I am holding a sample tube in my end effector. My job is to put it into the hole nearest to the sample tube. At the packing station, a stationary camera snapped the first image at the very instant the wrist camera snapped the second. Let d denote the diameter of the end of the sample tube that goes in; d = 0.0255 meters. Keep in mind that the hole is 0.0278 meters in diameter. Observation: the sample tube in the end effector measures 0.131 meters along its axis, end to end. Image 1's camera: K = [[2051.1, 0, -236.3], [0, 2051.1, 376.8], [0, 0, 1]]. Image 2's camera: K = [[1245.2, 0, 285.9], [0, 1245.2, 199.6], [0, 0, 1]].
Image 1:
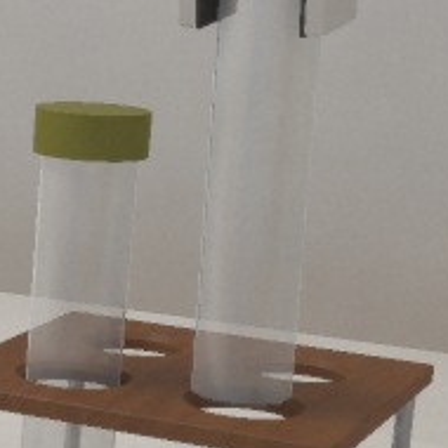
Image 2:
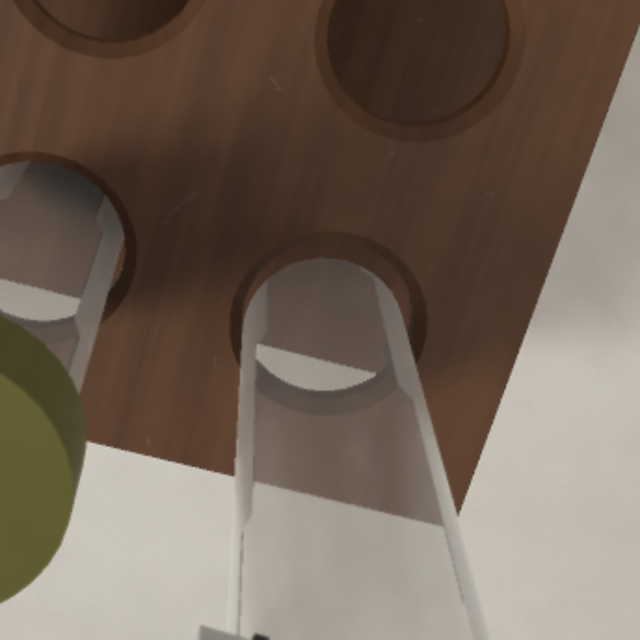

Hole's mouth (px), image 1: (244, 402)
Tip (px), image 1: (240, 395)
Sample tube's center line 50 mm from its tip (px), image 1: (255, 206)
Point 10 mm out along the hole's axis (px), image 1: (248, 365)
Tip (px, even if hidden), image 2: (322, 331)
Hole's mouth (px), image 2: (328, 325)
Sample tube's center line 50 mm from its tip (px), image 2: (340, 492)
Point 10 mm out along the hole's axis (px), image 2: (333, 351)
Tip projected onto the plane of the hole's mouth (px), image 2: (322, 327)
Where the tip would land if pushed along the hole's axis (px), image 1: (240, 402)
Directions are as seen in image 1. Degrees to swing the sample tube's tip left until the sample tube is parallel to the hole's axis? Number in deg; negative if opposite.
1
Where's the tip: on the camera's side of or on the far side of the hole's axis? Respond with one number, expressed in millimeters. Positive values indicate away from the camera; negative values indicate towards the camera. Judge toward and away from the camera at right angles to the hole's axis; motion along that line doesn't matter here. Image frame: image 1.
-0.3
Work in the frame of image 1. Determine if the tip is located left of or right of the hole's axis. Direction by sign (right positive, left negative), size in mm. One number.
-1.0
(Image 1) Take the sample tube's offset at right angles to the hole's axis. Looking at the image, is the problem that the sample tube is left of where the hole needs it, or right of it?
It's left of it.
